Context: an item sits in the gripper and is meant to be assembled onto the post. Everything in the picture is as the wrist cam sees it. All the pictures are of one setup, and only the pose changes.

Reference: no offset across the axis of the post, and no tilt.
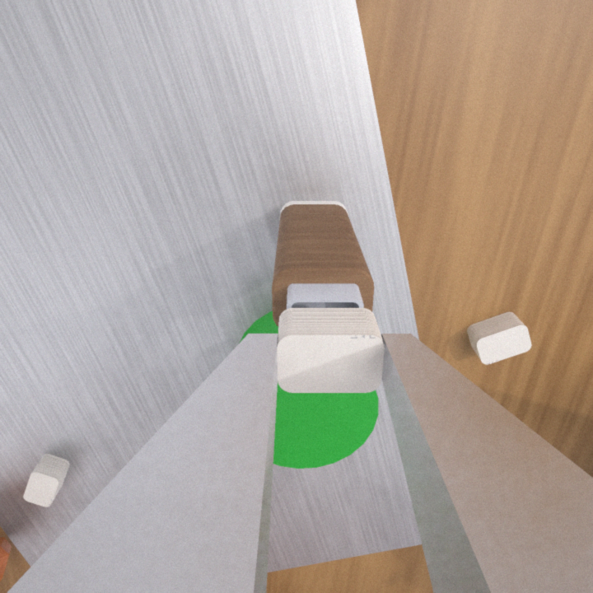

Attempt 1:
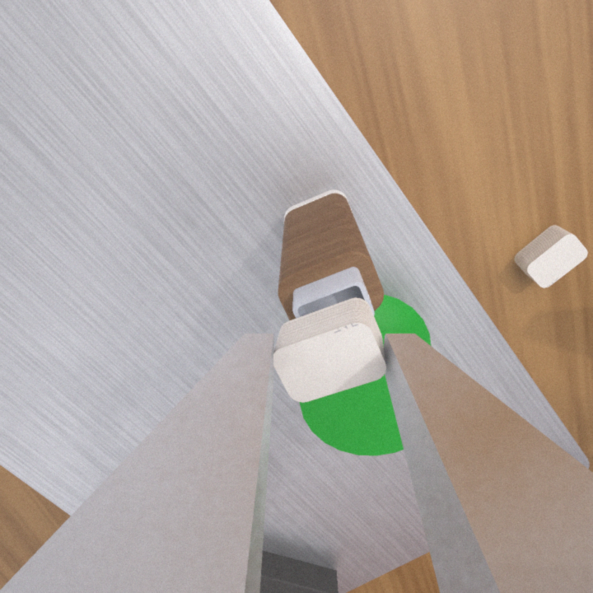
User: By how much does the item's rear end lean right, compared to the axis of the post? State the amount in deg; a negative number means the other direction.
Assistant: -5
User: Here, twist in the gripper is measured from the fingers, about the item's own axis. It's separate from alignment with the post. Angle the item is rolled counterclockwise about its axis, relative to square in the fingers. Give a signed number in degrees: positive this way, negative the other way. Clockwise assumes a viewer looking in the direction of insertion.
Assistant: +24
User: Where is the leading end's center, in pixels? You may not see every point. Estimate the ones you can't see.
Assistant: (330, 335)

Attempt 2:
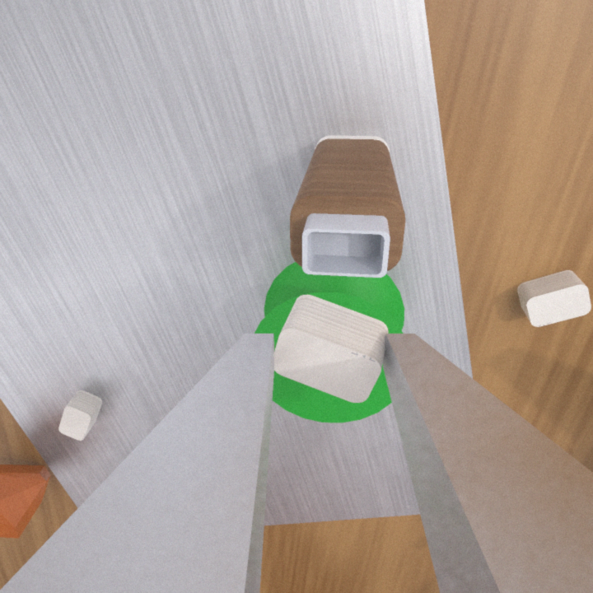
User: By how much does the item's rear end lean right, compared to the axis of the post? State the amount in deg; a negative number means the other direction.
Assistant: -9
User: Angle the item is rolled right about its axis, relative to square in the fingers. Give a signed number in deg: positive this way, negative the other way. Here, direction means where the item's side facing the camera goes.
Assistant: +14
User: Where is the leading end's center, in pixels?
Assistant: (336, 329)
